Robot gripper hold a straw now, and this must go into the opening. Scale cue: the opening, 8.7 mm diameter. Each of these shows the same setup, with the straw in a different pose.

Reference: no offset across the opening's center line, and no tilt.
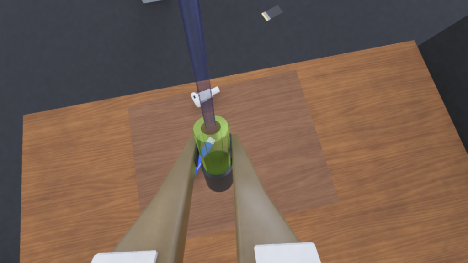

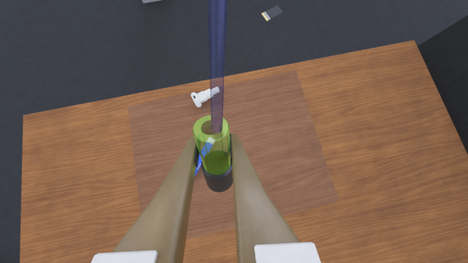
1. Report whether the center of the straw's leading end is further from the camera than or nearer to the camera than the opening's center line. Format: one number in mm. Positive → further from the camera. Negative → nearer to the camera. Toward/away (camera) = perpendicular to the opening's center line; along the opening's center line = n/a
-2.6

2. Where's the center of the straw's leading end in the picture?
(216, 129)

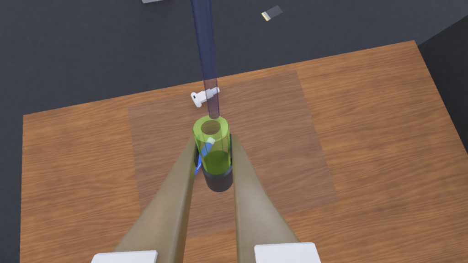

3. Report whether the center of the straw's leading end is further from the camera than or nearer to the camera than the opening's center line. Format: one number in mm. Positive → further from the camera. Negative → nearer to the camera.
4.3

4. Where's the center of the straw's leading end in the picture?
(214, 115)

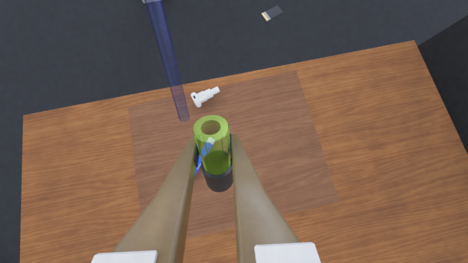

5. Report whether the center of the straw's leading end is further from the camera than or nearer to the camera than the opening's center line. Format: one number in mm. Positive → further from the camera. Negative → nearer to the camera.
8.7

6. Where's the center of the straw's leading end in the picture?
(184, 118)

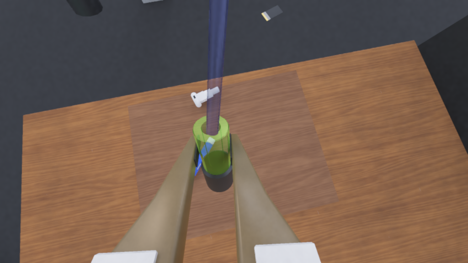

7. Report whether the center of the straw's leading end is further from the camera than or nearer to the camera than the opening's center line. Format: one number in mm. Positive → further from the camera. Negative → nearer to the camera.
-6.8

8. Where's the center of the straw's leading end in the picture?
(212, 132)

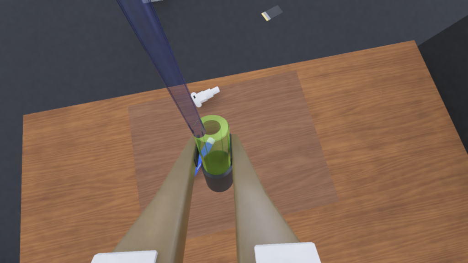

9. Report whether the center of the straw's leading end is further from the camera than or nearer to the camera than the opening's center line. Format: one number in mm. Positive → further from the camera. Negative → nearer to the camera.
-7.7

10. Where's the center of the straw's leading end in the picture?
(199, 132)

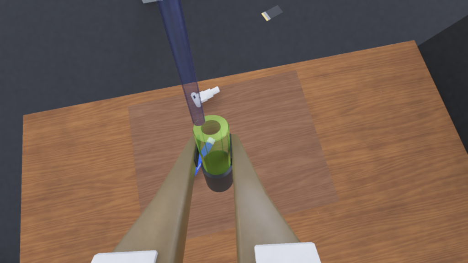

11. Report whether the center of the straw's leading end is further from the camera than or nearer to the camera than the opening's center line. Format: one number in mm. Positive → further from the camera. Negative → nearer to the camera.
-3.1

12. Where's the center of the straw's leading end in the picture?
(199, 121)

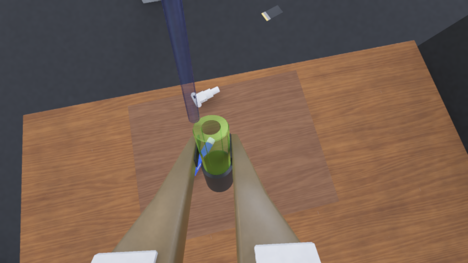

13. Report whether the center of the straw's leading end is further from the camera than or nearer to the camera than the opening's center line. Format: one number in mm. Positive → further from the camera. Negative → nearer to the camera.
3.9

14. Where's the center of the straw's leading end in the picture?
(194, 119)
